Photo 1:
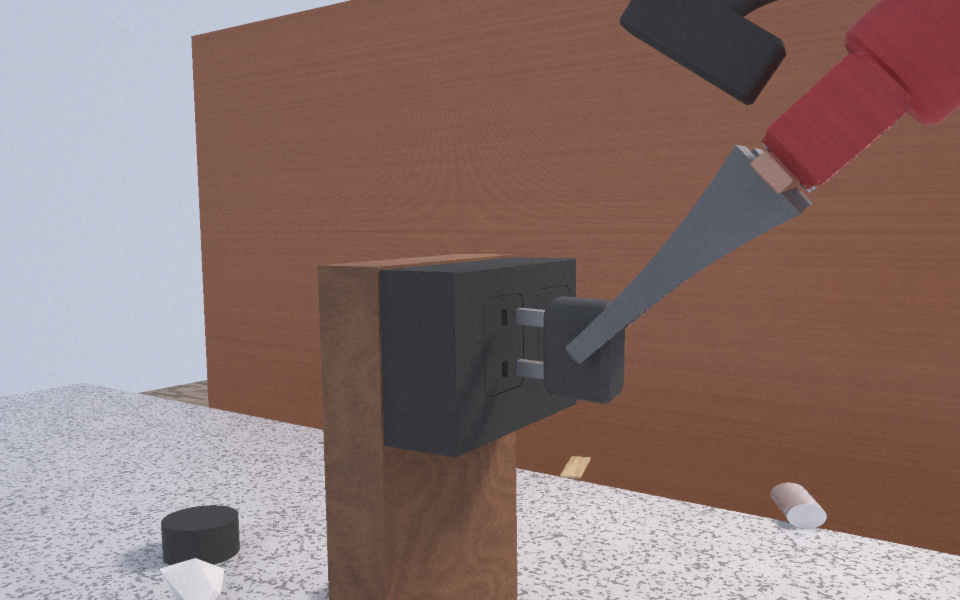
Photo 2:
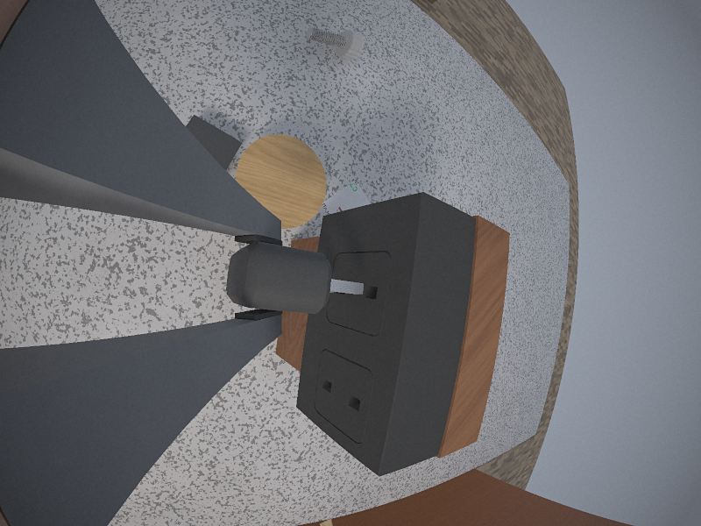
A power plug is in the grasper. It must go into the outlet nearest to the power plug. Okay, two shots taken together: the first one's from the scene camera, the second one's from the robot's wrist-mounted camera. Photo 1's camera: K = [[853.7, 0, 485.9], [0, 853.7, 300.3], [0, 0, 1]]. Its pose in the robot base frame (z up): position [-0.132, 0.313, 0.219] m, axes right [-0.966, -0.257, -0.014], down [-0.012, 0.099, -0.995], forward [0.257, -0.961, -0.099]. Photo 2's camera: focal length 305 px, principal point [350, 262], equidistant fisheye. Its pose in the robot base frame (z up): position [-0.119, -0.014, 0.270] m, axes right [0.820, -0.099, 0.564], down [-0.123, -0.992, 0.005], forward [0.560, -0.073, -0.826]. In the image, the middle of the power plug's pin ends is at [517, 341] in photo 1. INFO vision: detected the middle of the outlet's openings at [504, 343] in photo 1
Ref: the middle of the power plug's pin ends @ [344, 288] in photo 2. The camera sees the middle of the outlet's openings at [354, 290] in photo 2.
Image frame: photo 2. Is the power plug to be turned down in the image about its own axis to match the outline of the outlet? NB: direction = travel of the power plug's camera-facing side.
yes
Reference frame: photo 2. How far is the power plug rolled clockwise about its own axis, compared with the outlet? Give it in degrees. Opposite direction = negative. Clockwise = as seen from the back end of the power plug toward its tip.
-4
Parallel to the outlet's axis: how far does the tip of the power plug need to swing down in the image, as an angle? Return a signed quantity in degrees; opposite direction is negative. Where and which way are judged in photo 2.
1
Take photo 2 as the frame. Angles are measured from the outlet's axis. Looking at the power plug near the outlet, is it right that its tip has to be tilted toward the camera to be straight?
No
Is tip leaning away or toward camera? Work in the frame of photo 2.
toward
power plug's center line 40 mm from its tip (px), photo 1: [606, 351]
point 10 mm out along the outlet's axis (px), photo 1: [525, 345]
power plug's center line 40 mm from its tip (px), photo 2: [248, 275]
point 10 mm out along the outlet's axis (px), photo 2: [335, 287]
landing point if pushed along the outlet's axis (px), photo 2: [356, 290]
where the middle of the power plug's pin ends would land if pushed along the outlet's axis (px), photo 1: [504, 340]
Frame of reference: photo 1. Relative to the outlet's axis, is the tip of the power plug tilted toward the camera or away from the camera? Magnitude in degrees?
toward, 1°
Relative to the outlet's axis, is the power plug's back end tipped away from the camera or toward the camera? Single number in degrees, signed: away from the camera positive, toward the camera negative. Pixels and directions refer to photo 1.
1
